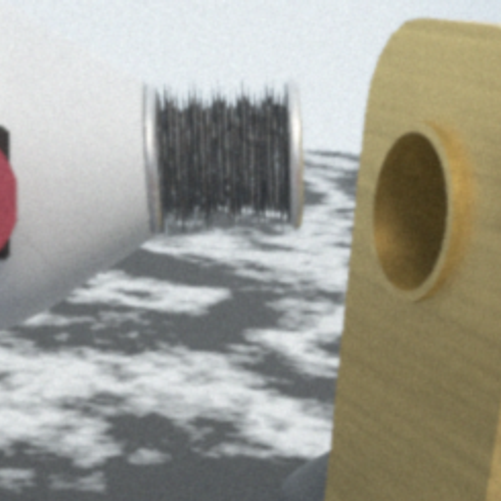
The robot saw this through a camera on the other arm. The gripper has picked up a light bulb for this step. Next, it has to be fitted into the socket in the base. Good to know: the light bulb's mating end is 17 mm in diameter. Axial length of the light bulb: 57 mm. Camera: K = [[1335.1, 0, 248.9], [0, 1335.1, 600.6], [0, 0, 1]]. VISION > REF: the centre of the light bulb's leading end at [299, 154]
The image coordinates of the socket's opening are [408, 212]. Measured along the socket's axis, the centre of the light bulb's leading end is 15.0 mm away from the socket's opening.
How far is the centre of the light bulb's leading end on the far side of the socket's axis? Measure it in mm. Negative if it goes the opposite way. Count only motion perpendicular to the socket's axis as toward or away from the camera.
-1.4
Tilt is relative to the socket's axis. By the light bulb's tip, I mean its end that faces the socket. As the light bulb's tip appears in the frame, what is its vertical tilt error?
Tip tilted up
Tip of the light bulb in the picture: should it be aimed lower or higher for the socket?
lower
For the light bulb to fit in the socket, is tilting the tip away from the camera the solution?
Yes
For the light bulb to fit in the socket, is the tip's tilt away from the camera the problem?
No
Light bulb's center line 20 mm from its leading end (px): [121, 161]
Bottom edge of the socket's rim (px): [404, 291]
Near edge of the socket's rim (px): [447, 215]
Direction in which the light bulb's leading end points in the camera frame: [1.00, -0.04, 0.00]
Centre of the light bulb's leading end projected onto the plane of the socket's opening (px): [417, 157]
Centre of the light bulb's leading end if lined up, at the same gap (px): [293, 211]
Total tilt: 21.9 deg
